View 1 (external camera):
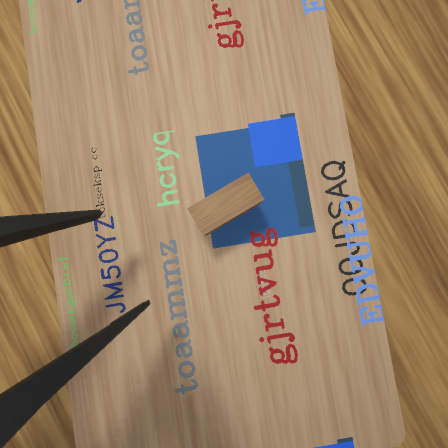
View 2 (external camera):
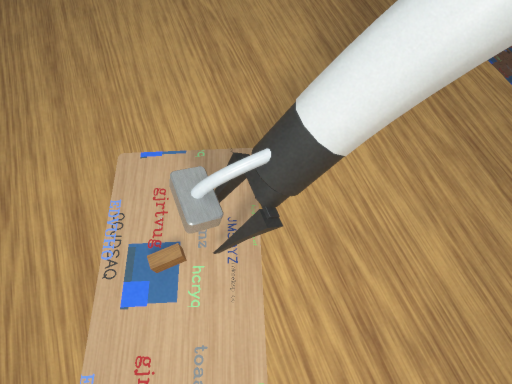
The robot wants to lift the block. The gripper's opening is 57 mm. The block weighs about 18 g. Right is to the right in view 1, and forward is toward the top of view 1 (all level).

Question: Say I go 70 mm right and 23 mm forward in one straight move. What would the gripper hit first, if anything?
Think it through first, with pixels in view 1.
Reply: Path of the gripper's tip: (122, 258) to (241, 220)
Height above the table: 47 mm to 47 mm
Nothing is in the way.
Answer: Nothing
